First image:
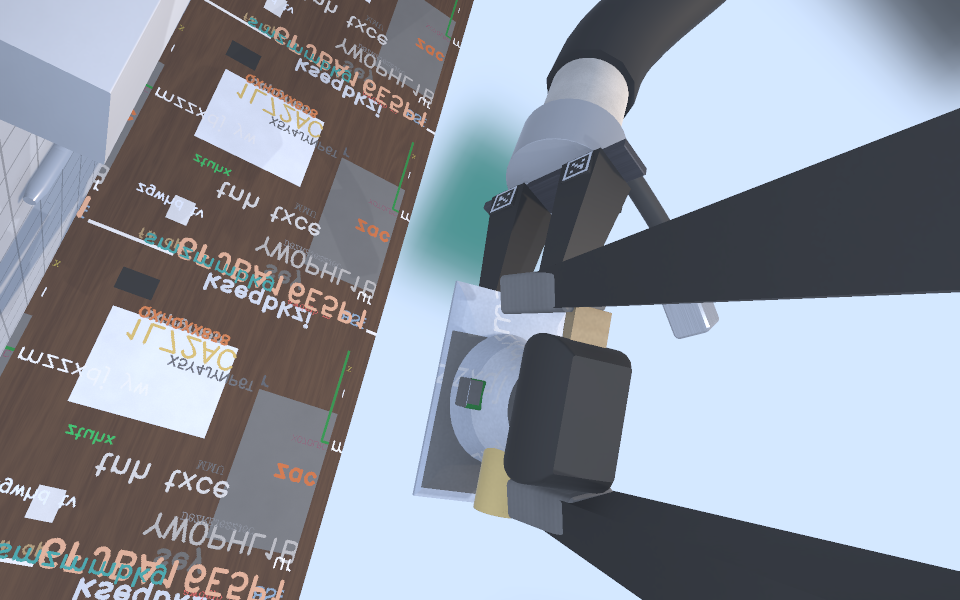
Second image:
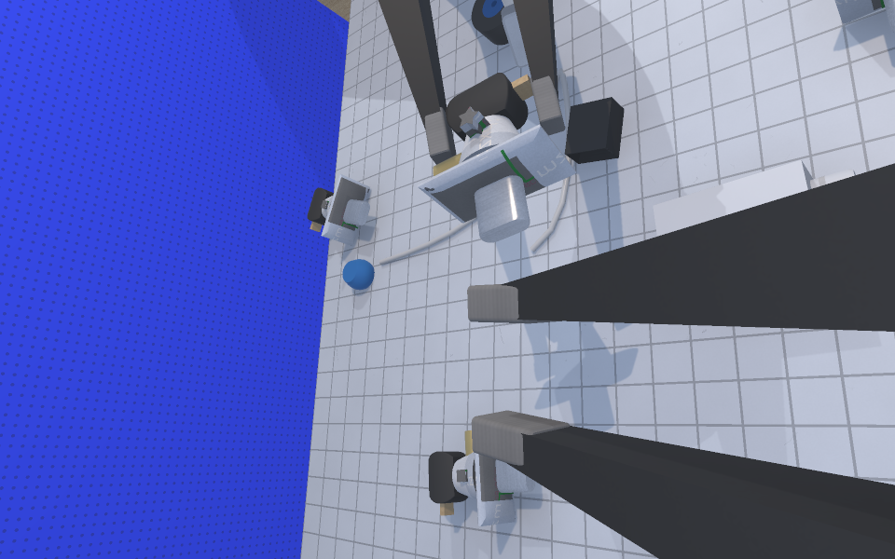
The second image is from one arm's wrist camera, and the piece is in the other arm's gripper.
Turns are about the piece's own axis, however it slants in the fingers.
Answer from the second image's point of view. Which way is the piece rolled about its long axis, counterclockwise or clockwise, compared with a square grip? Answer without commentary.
Counterclockwise

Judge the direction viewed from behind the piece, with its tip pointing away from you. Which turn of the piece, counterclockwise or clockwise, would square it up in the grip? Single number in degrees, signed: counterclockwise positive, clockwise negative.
14

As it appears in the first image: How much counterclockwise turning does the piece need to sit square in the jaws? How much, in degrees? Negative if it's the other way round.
14

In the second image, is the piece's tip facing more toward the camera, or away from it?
Toward

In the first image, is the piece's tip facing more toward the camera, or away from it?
Away
